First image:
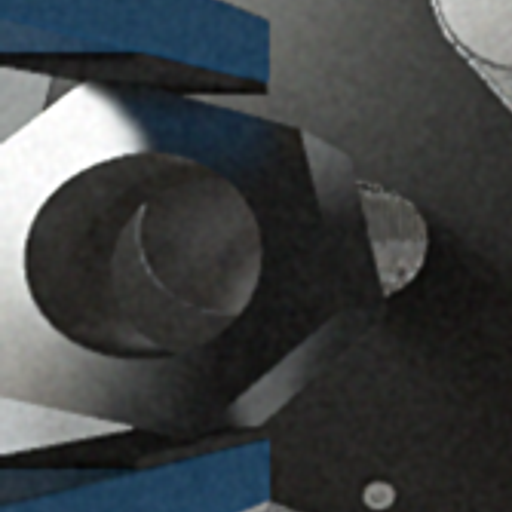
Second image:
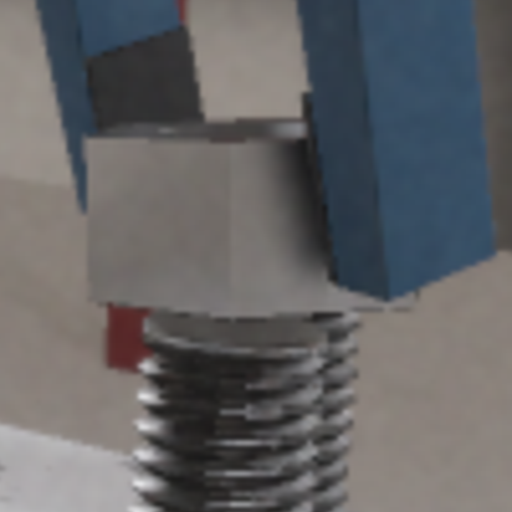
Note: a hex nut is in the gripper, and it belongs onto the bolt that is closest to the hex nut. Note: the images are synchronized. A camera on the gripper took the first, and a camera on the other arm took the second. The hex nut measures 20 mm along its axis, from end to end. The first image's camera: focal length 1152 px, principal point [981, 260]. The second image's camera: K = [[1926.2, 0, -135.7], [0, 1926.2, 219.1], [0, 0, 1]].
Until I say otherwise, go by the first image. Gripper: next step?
Tilt the hex nut's back end 4° toward the bottom of the picture and 3° to the near side, pivoting on its leading end. Shift the hex nut 4.8 mm toward the top of the picture. Then push it straight on.
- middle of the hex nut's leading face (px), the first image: [216, 268]
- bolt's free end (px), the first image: [231, 233]
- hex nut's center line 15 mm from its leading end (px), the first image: [165, 259]
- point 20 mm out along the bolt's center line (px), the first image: [174, 229]
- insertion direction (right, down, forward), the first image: [-0.28, 0.00, 0.96]
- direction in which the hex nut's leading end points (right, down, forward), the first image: [-0.23, 0.08, 0.97]
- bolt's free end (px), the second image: [234, 324]
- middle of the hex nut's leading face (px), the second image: [260, 292]
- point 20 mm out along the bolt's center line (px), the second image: [246, 168]
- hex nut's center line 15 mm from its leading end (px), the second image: [258, 172]
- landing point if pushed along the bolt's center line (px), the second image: [257, 332]
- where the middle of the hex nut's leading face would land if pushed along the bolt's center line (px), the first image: [229, 267]
